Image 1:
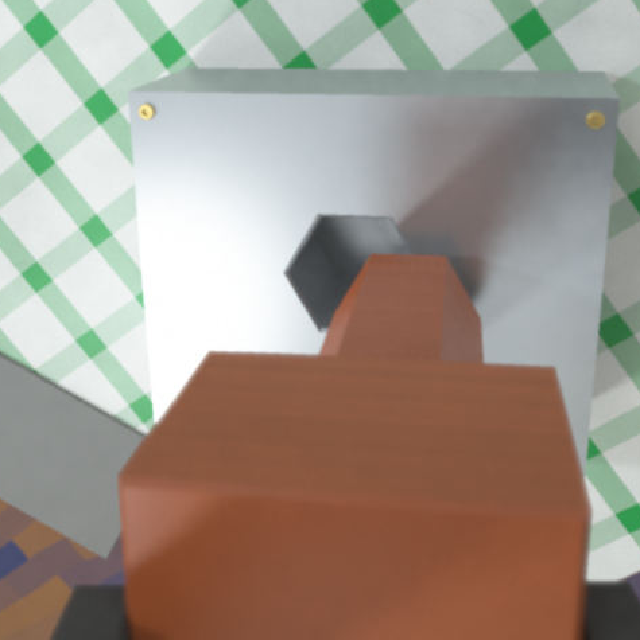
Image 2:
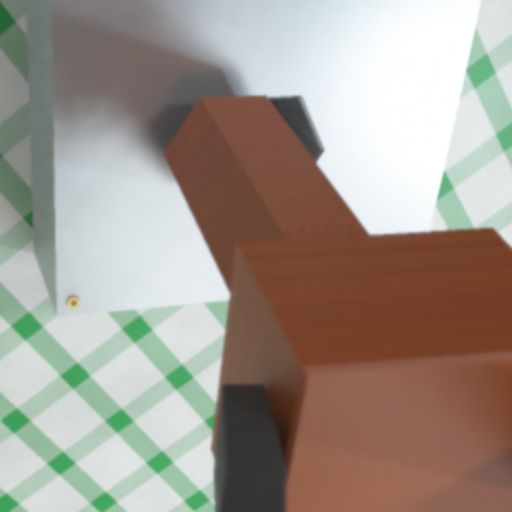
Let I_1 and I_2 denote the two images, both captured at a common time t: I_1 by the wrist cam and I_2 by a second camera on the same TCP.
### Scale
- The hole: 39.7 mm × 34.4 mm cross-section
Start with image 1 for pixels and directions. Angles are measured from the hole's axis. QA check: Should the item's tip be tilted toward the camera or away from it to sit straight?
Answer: The tip should be tilted 5° toward the camera.

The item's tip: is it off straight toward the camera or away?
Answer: Away, by 5°.

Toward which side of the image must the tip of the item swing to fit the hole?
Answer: Right

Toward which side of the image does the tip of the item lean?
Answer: Left

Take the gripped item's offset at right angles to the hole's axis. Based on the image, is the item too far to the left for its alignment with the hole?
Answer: No

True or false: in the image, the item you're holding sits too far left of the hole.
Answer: False
